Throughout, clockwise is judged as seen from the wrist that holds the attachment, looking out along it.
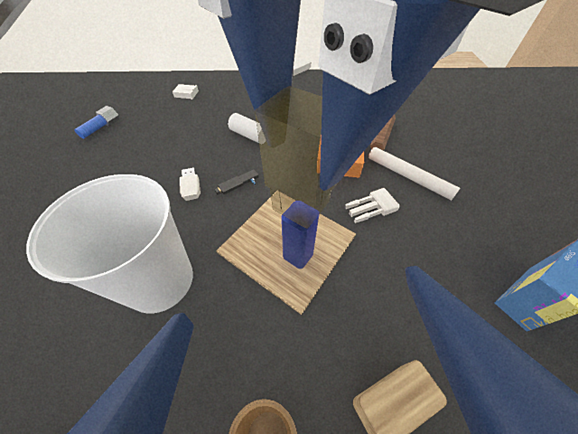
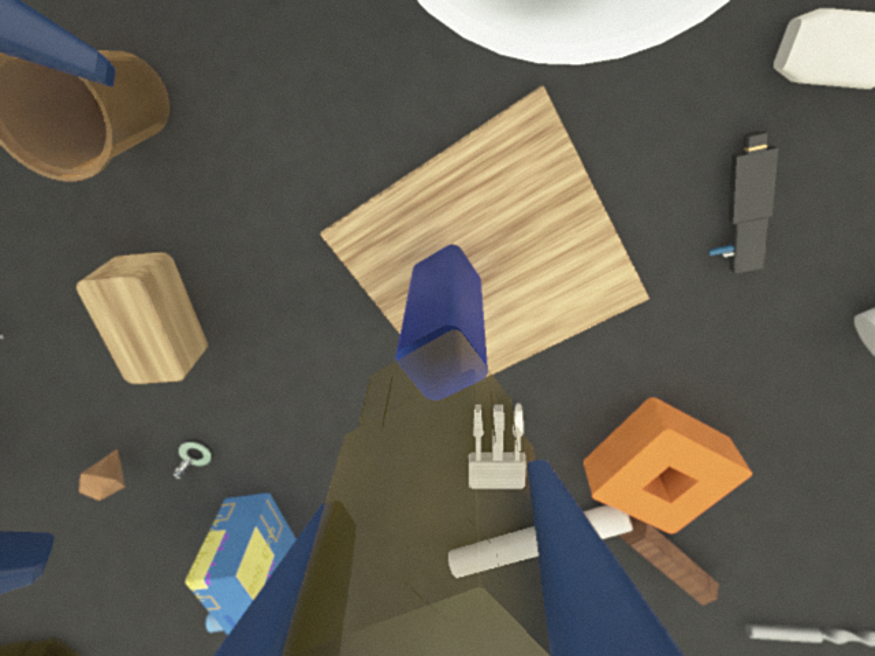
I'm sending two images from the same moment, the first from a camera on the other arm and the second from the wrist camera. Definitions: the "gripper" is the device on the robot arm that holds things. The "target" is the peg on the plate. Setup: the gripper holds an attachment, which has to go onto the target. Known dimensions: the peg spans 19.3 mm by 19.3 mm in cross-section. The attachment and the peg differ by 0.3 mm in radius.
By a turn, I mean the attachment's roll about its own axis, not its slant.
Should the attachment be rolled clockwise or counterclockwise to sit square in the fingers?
clockwise
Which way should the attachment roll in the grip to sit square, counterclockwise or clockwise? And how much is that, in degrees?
clockwise, 15°
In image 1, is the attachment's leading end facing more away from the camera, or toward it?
away
